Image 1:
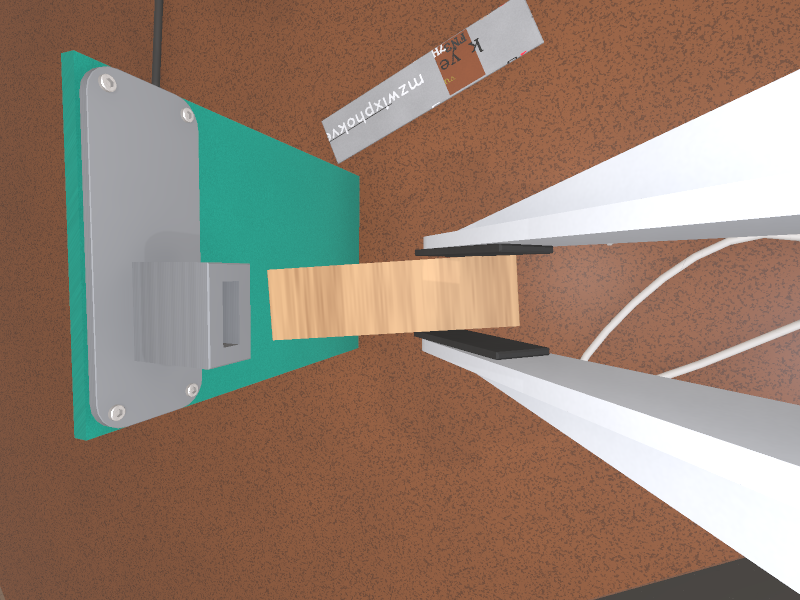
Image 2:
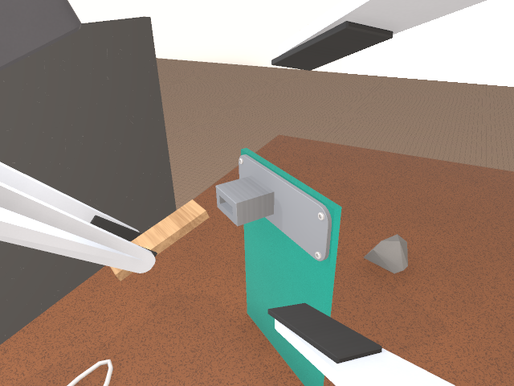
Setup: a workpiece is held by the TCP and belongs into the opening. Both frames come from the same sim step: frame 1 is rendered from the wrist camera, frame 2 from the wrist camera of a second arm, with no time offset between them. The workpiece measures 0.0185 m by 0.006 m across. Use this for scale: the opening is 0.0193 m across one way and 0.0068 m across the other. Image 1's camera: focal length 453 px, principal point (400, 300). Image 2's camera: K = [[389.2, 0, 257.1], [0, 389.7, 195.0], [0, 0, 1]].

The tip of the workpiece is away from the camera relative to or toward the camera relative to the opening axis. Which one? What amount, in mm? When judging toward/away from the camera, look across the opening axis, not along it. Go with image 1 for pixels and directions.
toward, 6.5 mm
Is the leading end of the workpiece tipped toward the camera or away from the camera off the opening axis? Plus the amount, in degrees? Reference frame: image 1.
toward, 18°
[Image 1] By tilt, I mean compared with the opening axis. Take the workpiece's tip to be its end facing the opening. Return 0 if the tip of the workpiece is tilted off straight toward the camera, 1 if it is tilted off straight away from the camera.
0
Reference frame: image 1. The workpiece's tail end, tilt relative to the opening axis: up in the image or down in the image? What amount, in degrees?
up, 6°
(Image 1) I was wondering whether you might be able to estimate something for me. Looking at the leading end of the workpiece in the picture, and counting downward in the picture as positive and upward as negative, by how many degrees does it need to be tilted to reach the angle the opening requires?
-6°
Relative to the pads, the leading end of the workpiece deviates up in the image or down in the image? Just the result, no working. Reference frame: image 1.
down
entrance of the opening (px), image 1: (231, 313)
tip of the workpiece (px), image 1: (273, 304)
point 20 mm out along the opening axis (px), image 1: (287, 317)
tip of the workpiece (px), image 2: (200, 208)
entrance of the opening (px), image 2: (225, 205)
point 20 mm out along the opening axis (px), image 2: (198, 213)
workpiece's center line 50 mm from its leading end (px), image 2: (133, 255)
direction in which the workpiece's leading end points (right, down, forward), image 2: [0.76, -0.56, 0.33]
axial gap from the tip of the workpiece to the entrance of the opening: 19.8 mm
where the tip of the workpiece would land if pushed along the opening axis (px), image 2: (228, 200)
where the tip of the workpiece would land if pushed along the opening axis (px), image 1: (215, 301)
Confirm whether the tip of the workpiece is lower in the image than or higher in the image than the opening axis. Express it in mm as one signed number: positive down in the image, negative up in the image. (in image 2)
-3.1
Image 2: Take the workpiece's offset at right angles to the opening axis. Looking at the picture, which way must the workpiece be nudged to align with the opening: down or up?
Down
